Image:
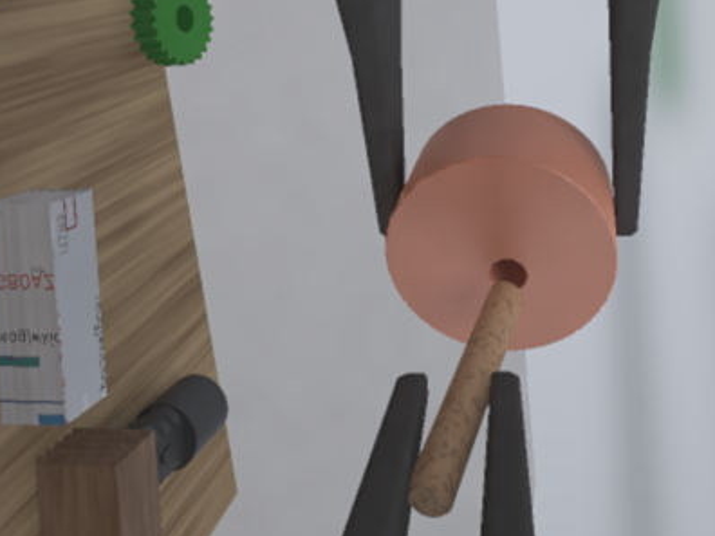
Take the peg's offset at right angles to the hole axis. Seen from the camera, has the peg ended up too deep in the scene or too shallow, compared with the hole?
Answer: Too deep

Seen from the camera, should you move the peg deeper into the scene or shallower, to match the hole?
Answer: Shallower

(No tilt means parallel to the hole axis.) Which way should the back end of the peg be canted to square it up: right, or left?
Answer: It should be canted right.

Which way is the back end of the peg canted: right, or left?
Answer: It's canted left.

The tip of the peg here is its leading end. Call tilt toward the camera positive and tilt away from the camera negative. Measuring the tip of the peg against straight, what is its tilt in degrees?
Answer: +2°

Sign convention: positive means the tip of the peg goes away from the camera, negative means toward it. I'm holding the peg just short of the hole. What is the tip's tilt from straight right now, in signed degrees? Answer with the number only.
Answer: -2
